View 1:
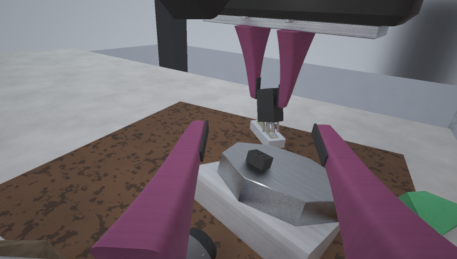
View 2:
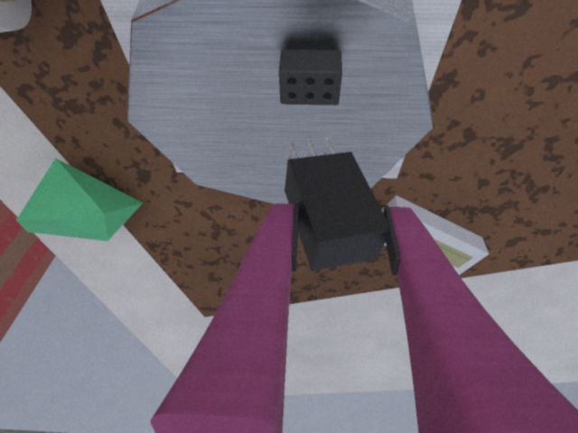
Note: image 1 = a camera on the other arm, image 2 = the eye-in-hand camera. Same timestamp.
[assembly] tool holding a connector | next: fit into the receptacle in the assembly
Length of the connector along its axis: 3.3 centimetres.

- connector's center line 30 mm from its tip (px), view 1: (269, 92)
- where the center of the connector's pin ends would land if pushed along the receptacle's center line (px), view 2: (309, 101)

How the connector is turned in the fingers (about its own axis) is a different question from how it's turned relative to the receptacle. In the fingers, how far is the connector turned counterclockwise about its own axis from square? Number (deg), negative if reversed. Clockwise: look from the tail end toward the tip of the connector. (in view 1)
-5.8
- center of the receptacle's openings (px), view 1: (260, 153)

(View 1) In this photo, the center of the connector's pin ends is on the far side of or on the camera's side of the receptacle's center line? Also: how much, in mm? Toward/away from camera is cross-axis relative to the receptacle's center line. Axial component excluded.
far side, 3.7 mm

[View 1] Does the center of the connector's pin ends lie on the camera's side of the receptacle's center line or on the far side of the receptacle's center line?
far side
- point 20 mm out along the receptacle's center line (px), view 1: (268, 129)

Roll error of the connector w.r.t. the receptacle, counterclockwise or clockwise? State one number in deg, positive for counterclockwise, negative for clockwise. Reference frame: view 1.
-6.8
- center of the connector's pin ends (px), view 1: (270, 131)
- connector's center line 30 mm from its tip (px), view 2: (345, 240)
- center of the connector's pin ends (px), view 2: (307, 149)

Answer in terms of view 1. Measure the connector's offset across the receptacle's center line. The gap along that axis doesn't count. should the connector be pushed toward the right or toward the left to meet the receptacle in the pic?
toward the left

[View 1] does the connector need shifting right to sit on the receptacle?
no
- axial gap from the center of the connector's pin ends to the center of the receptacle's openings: 18.1 mm

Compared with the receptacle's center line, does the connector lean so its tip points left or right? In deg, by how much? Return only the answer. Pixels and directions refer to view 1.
right, 18.4°

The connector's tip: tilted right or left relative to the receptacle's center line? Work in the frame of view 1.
right
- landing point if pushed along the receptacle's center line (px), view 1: (264, 153)
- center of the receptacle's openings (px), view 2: (309, 89)

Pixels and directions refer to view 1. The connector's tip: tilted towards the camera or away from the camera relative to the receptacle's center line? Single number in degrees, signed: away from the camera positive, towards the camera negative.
-3.5

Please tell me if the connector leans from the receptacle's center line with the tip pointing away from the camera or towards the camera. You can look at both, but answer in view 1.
towards
